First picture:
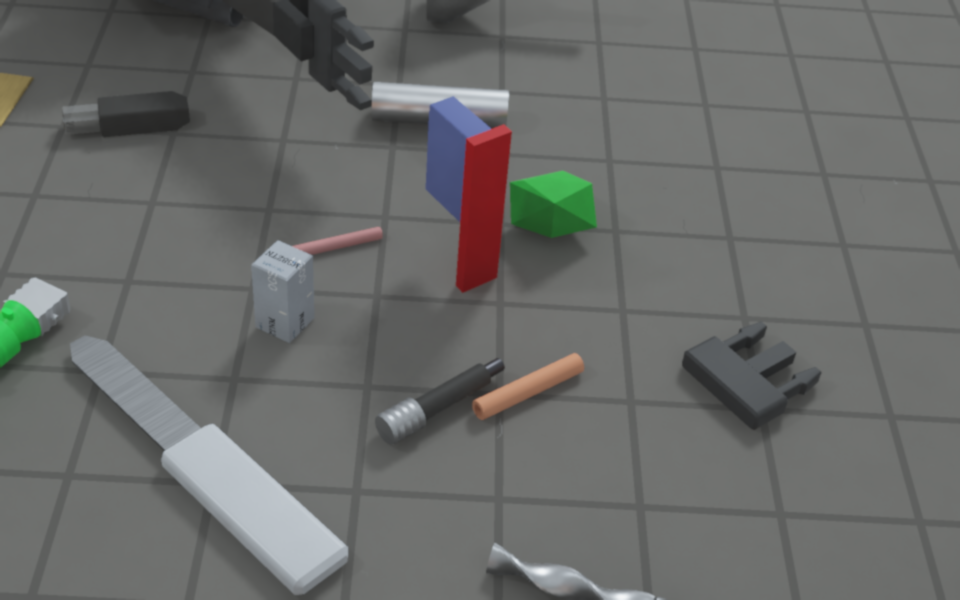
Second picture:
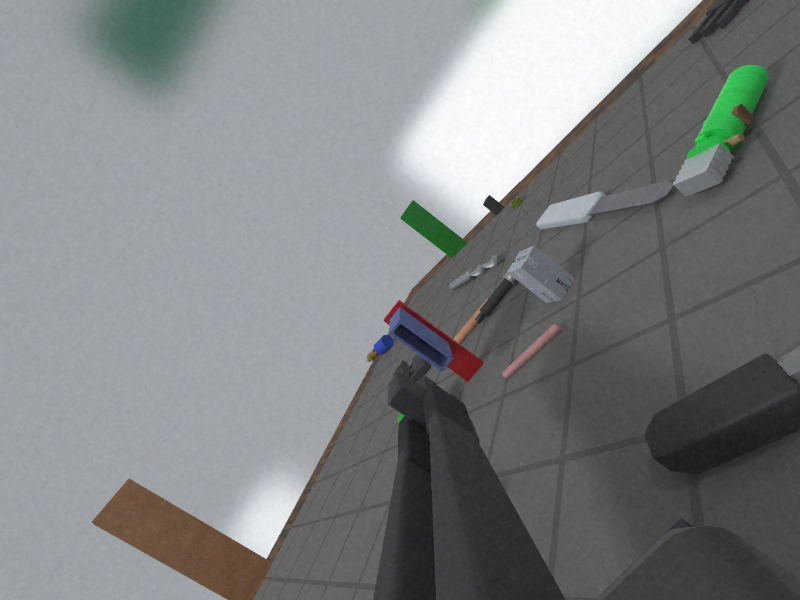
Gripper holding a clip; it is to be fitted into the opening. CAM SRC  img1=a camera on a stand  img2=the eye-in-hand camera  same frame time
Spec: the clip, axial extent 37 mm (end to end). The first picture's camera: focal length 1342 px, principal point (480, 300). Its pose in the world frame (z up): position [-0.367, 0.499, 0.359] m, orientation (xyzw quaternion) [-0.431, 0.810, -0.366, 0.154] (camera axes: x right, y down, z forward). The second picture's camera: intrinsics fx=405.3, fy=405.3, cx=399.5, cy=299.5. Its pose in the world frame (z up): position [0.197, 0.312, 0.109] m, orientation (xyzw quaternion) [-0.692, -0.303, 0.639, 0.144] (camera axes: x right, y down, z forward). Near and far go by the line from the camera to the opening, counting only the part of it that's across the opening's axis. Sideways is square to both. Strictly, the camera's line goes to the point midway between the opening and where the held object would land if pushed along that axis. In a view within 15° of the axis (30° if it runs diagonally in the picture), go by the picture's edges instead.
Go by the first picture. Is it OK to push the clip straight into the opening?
Yes. It's lined up and straight, so push it straight in.
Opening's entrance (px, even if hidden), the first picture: (439, 143)
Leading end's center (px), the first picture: (366, 76)
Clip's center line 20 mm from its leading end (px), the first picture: (339, 52)
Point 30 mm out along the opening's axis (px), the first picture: (396, 104)
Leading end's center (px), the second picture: (426, 383)
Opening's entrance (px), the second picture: (421, 346)
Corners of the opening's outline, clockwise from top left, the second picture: (400, 323), (449, 359), (441, 368), (392, 332)
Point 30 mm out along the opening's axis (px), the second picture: (424, 365)
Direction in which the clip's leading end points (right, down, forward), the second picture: [-0.02, -0.20, 0.98]
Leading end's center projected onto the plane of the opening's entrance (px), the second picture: (420, 345)
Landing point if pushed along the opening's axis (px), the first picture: (439, 142)
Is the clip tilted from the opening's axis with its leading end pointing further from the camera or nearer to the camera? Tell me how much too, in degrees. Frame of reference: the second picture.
2° further
